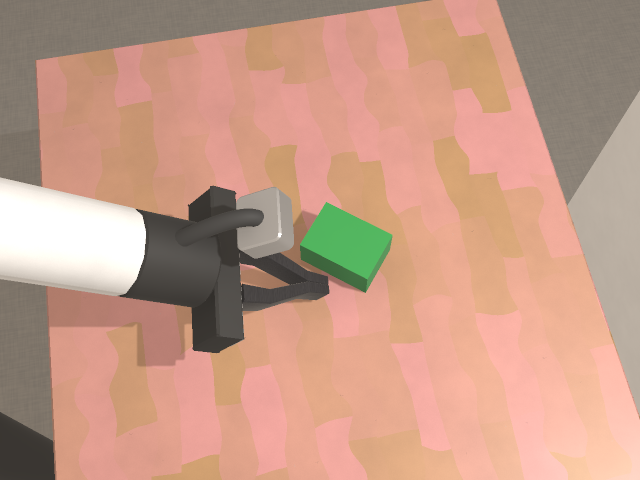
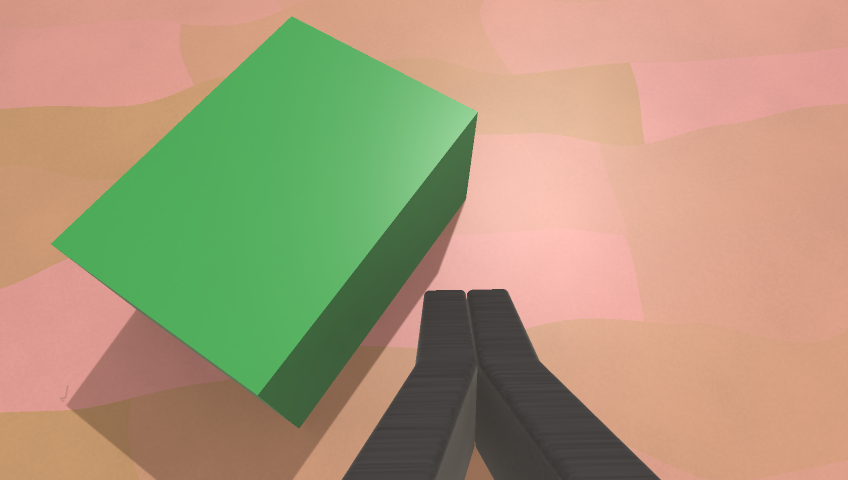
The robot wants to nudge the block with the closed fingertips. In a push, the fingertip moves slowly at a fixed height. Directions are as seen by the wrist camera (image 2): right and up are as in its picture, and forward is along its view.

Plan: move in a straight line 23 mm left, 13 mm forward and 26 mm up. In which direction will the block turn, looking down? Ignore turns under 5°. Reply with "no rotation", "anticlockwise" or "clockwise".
anticlockwise

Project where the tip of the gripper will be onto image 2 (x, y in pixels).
(364, 213)
